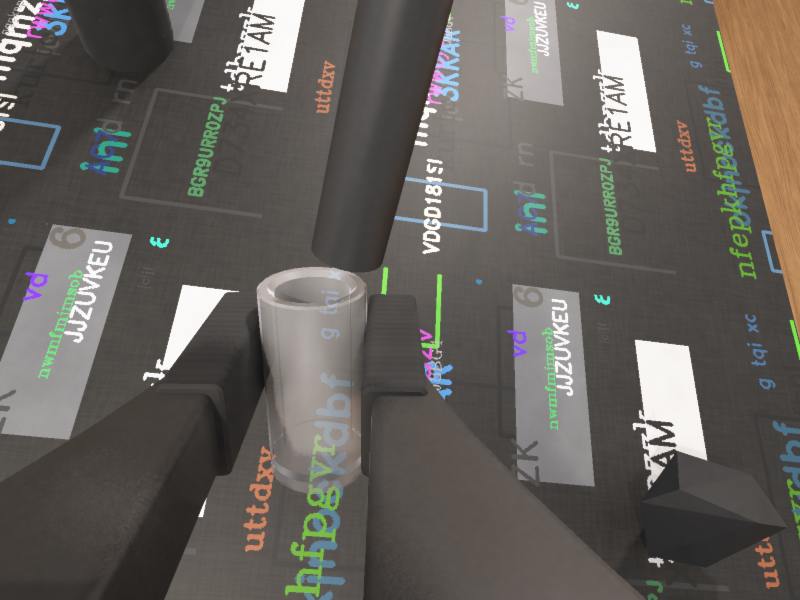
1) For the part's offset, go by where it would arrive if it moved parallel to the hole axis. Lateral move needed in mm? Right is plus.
-6.0 mm
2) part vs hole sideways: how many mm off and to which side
6.0 mm, right
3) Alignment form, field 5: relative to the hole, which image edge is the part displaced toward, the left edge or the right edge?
Right edge
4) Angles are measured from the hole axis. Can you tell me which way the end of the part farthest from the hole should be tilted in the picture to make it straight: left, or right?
Left
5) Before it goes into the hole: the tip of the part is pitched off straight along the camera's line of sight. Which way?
Away from the lens
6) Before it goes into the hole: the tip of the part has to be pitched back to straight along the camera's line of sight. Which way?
Toward the lens
